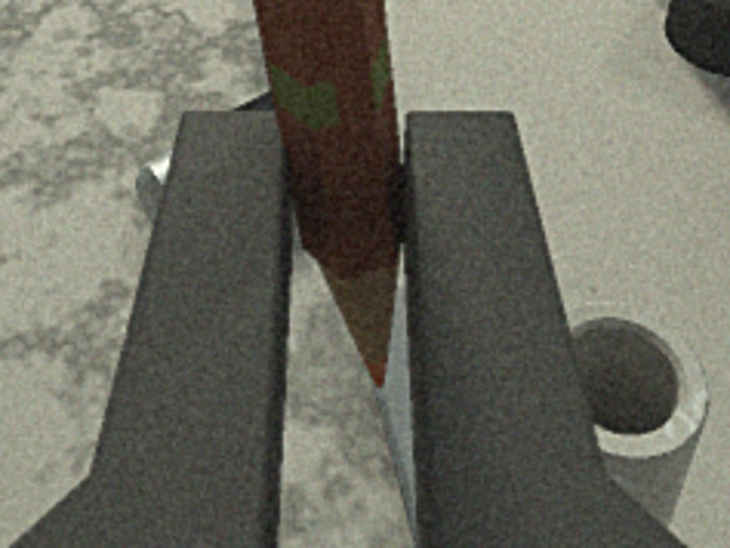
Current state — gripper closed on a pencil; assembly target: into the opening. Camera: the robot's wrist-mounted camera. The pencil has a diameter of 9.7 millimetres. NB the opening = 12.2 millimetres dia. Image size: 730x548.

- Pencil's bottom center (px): [379, 383]
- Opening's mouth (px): [620, 375]
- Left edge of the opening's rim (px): [561, 362]
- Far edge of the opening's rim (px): [623, 324]
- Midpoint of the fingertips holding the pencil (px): [348, 164]
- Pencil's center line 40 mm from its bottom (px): [334, 96]
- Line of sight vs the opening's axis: 34°
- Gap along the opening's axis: 3 mm
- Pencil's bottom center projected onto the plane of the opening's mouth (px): [378, 401]
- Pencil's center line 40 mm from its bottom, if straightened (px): [387, 96]
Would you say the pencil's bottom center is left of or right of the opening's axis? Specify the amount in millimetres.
Left, 24 mm
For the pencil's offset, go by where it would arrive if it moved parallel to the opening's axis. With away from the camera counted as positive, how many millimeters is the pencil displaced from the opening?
-9 mm
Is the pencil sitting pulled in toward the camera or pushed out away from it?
Pulled in toward the camera, 9 mm.
